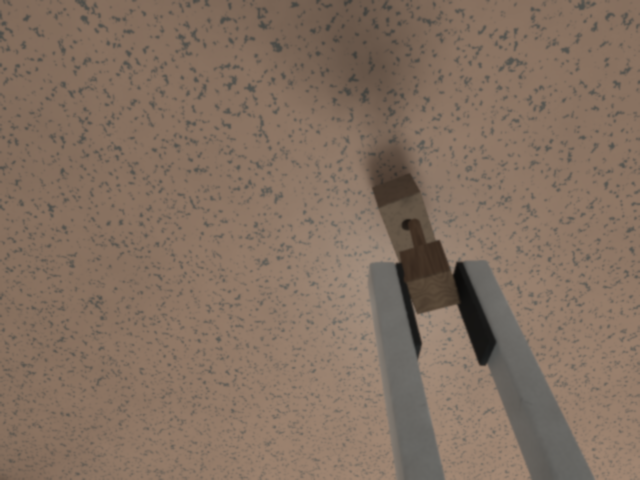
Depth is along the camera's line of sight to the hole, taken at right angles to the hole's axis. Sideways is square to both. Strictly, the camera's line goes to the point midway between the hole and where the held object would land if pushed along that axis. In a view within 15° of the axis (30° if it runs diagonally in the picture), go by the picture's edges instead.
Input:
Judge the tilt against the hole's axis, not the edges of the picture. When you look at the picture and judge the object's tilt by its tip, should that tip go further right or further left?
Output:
The tip should go further left.

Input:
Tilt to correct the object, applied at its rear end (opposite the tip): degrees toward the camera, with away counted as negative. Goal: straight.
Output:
-2°

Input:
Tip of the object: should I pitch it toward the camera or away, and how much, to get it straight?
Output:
Toward, 2°

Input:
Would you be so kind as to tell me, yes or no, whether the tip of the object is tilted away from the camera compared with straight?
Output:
Yes

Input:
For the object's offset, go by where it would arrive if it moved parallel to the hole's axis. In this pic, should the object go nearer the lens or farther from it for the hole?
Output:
Farther

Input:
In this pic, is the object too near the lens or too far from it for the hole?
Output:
Too near

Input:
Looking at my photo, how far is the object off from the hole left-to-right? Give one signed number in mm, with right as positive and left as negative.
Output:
+3.0 mm

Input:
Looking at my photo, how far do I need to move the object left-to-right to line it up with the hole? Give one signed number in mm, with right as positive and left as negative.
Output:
-3.0 mm
